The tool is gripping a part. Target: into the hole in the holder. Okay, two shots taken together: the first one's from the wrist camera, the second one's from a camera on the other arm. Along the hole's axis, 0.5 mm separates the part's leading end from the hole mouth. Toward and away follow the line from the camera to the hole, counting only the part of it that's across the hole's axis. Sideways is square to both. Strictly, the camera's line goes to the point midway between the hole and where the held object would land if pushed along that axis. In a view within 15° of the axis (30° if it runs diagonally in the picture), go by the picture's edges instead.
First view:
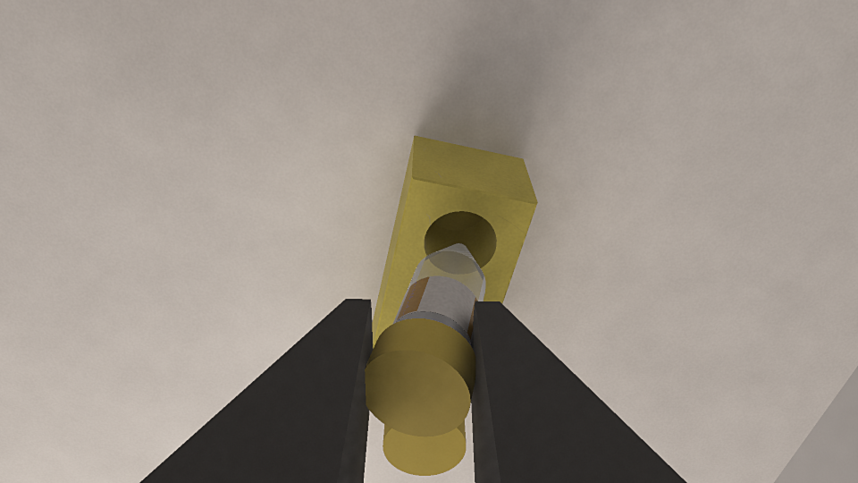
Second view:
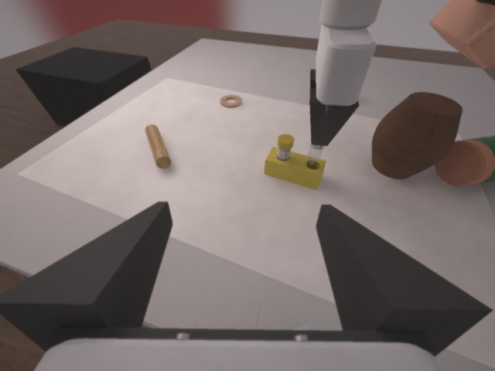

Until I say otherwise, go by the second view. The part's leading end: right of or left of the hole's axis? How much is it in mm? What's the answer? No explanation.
1.7 mm left

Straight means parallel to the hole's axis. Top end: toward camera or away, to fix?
toward
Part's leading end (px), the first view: [459, 250]
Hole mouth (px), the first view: [460, 243]
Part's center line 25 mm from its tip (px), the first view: [441, 307]
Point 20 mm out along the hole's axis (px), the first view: [464, 289]
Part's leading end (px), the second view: [311, 164]
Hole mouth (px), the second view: [312, 164]
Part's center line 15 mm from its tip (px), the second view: [314, 154]
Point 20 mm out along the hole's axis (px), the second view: [316, 152]
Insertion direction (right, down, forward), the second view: [-0.01, 0.66, 0.75]
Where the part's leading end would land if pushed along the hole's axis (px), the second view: [311, 164]
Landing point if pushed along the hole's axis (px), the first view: [459, 249]

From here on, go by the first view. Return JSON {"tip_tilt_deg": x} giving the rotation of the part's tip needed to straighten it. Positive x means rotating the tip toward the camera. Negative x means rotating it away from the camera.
{"tip_tilt_deg": 2}

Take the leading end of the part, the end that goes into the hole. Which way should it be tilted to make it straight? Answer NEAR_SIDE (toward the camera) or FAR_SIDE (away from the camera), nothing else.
NEAR_SIDE
